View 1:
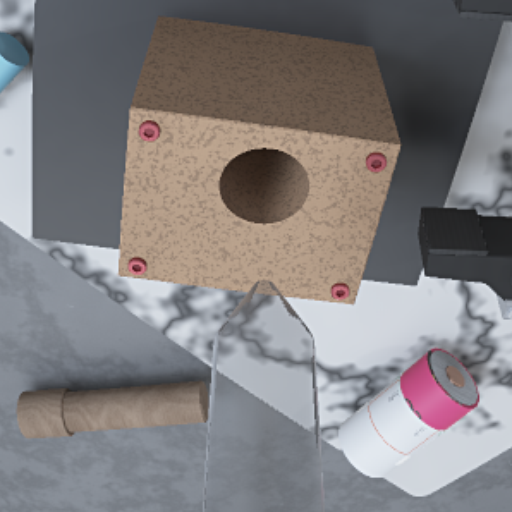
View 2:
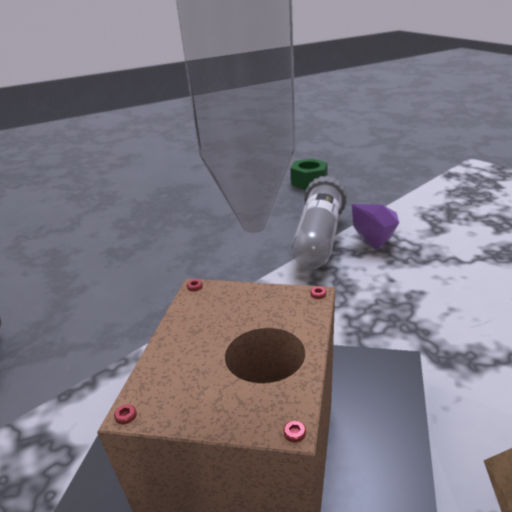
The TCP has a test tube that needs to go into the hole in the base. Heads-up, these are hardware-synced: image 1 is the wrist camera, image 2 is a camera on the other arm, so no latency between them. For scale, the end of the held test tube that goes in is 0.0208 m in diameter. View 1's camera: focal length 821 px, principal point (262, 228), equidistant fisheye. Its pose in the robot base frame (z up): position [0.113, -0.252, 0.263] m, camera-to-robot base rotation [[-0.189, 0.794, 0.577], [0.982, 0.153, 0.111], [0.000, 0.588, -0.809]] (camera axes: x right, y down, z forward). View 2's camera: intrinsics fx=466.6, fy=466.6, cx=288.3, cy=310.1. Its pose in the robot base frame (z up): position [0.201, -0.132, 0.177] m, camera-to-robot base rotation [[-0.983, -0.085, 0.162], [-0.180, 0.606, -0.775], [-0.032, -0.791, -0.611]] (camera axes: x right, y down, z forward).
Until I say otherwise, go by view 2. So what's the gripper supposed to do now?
It's lined up and straight, so guide it straight in.
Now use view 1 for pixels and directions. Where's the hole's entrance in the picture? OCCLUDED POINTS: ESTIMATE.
(264, 187)
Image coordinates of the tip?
(264, 288)
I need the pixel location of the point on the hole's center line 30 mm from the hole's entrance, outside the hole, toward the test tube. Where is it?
(264, 257)
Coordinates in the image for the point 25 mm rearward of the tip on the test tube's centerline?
(264, 369)
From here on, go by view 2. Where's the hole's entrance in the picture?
(265, 353)
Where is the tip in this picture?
(254, 227)
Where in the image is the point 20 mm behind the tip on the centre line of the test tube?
(247, 143)
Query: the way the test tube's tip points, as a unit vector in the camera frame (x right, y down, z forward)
[0.03, 0.79, 0.61]
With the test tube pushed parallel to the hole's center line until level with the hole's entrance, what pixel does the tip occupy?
(265, 353)
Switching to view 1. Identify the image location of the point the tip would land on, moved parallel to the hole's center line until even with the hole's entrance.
(264, 187)
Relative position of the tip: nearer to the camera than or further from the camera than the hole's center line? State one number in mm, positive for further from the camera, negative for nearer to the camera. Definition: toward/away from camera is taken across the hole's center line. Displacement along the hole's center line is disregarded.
0
